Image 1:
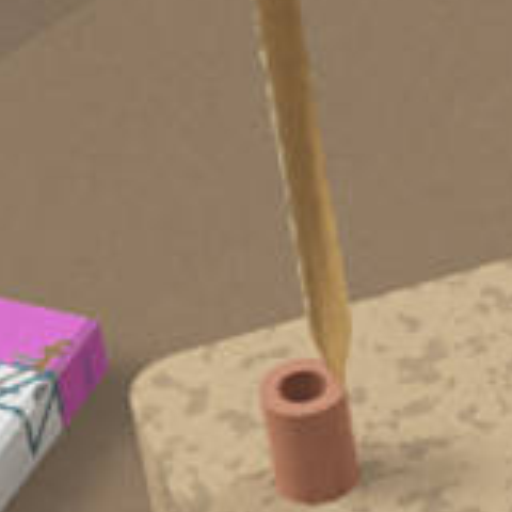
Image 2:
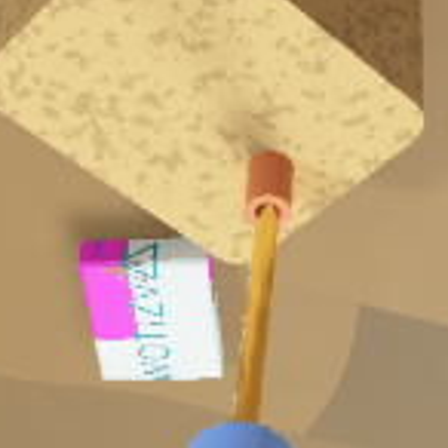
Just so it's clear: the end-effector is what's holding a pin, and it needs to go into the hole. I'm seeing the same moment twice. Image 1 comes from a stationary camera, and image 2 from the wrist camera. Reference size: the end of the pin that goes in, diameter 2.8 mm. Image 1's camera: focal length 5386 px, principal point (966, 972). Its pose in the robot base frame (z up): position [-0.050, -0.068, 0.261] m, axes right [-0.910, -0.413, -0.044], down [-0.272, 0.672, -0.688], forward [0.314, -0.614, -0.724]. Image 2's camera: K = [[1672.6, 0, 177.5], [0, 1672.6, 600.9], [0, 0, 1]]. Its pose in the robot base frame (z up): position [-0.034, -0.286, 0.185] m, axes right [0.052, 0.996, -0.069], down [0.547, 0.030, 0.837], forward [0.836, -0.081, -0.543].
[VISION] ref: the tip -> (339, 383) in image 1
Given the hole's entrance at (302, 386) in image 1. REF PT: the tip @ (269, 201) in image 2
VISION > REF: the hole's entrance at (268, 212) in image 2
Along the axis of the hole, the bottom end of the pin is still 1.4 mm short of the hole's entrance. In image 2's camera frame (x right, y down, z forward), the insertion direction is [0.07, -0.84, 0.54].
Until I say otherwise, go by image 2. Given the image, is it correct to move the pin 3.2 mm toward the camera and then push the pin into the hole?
Not yet. That move goes the wrong way. Tilt the pin's back end 2° right, pivoting on its tip. Move the pin 3.2 mm away from the camera. Then push it straight in.
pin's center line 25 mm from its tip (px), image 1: (285, 61)
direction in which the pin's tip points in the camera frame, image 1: [0.05, 0.72, 0.69]
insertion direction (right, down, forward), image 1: [0.04, 0.69, 0.72]
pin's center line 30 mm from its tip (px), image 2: (247, 399)
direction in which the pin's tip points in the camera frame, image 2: [0.11, -0.85, 0.51]
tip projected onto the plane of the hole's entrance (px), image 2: (270, 193)
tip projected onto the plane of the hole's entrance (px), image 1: (342, 400)
